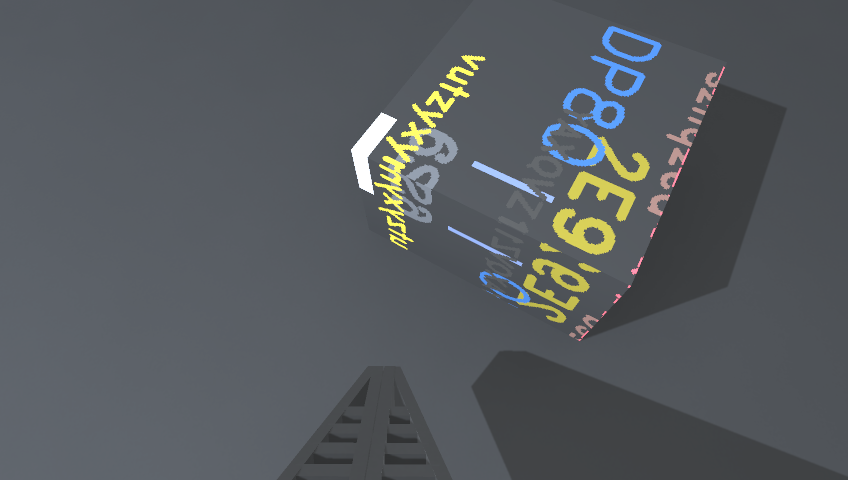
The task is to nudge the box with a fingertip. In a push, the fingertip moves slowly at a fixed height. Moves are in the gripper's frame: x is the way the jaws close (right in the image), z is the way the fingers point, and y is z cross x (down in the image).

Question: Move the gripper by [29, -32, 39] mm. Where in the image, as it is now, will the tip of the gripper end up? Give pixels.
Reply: [503, 191]

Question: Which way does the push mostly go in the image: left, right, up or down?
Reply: up

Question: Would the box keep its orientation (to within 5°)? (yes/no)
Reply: yes

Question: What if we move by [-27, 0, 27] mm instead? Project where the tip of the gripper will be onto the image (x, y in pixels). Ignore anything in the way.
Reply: [292, 319]

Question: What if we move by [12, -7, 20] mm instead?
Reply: [439, 311]
